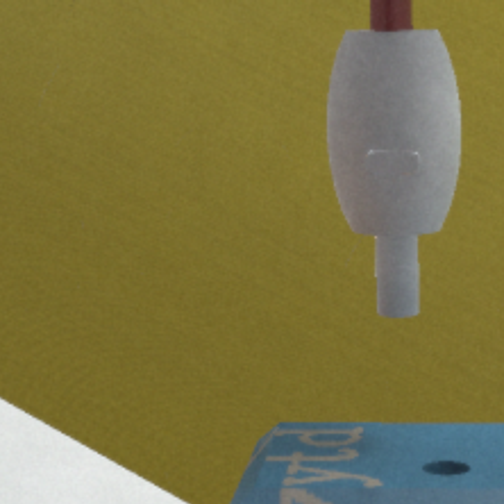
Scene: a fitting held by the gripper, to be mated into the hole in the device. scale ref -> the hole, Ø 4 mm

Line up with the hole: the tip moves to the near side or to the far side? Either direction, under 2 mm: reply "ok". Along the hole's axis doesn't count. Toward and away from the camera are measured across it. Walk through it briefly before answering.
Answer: Tip at (398, 313), hole at (446, 468)
Gap along the axis ≈ 11.7 mm
Pushed straight in, it lands at (399, 446)
Its miss has a component of 21.1 px to the far side
Scale that way ≈ 3.38 px/mm
Offset = 21.1 / 3.38 = 6.2 mm
So: near side
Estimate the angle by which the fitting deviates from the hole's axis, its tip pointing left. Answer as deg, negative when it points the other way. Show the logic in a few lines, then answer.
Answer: Tip at (398, 313)
20 mm back along its center line: (392, 63)
If it were straight, that would be at (396, 63)
The difference has a component of 3.7 px left
At about 12.57 px/mm, that's 3.7 / 12.57 = 0.3 mm
Its back end leans asin(0.3 / 20) = 1° that way, so its tip points right
So: -1
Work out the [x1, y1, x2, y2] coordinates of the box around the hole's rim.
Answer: [422, 461, 470, 475]
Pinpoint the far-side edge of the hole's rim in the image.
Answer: (446, 461)
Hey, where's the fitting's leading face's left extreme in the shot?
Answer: (377, 313)
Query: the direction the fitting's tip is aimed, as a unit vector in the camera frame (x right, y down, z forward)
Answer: [0.01, 0.93, 0.36]
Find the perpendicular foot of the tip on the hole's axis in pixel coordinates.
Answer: (447, 328)
